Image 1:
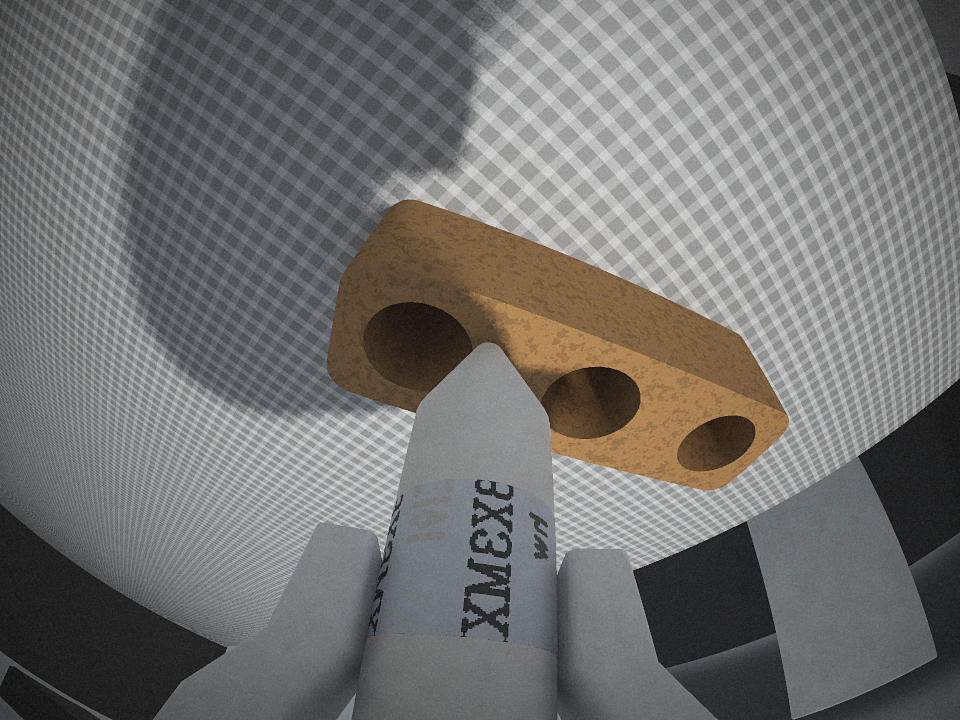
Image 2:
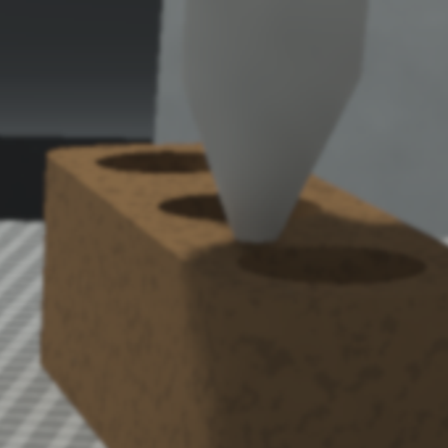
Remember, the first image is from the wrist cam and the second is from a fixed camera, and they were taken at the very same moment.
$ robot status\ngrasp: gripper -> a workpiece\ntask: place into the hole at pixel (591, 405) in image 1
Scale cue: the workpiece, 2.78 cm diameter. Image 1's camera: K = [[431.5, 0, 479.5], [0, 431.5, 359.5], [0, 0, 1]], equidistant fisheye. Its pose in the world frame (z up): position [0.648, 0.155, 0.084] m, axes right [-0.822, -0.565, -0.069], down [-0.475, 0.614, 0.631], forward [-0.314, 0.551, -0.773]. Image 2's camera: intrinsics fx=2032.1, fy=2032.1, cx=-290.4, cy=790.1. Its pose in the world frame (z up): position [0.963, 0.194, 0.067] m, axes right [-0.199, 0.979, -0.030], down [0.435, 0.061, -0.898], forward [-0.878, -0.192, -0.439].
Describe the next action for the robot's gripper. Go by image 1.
Move the workpiece 26 mm to the right and 22 mm away from the viewer. Then guide it straight in.
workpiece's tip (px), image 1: (488, 353)
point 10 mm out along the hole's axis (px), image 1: (595, 432)
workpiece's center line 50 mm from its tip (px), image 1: (472, 538)
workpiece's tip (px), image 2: (255, 237)
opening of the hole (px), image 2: (238, 206)
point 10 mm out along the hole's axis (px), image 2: (243, 148)
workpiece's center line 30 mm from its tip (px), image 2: (272, 44)
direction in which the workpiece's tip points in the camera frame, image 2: [0.03, 0.90, 0.44]
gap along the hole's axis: 1 mm
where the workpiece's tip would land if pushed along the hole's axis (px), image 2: (255, 244)
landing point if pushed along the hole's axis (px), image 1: (488, 350)
